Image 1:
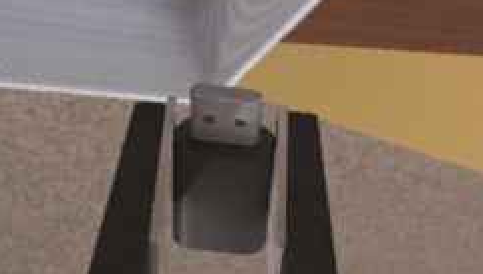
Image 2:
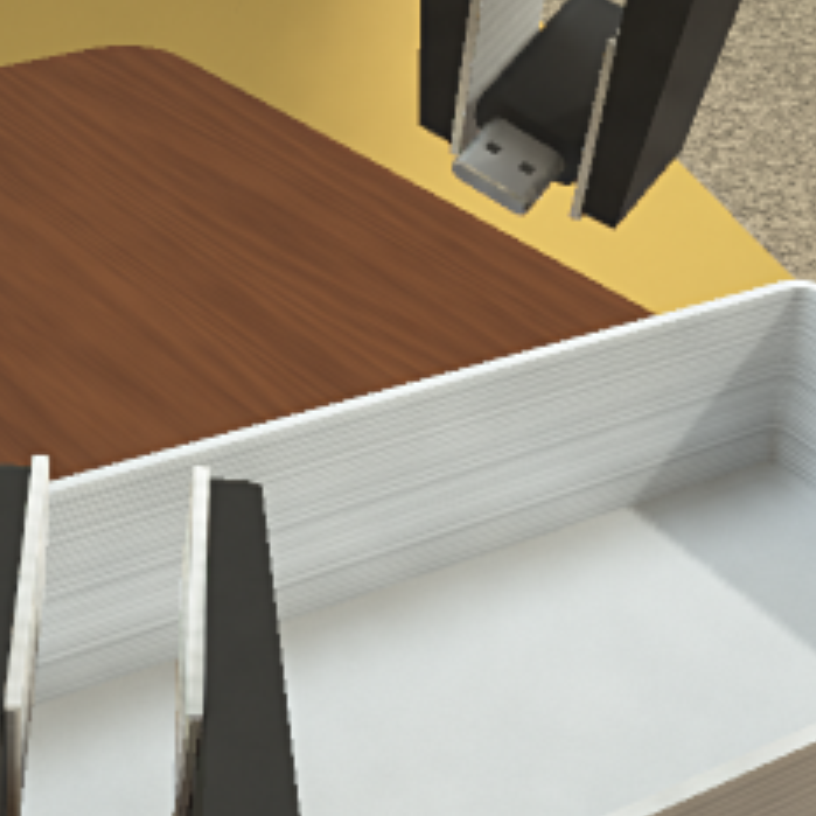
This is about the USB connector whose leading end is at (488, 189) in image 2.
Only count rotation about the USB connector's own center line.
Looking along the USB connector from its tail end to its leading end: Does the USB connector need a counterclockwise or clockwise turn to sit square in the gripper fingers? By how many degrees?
Clockwise, 6 degrees
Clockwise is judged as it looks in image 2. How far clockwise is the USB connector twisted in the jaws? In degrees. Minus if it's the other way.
6
